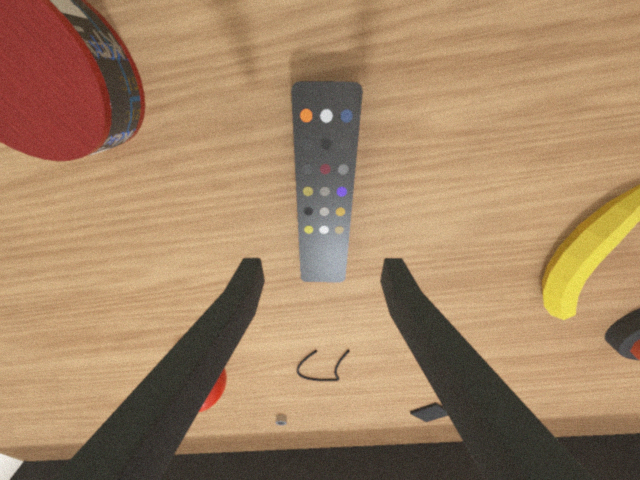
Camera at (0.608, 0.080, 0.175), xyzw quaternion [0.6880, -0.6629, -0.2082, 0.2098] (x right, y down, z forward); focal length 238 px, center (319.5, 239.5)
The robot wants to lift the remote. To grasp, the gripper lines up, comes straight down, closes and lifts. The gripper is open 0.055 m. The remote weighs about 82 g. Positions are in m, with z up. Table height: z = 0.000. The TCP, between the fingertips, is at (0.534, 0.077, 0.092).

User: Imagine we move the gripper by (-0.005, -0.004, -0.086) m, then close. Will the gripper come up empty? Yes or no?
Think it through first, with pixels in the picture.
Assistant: Open fingertips: (291, 201) and (362, 201)
Their height above the table: 0.006 m
Way in: clear.
The fingers overlap it by 0.010 m from their tips.
Width at the pads: 0.040 m
Once gripped, the pads press on it head-on.
Weight: about 82 g
Center of mass: (324, 201), 0.001 m horizontally from the middle of where it's gripped
The pads can hold that.
Answer: No
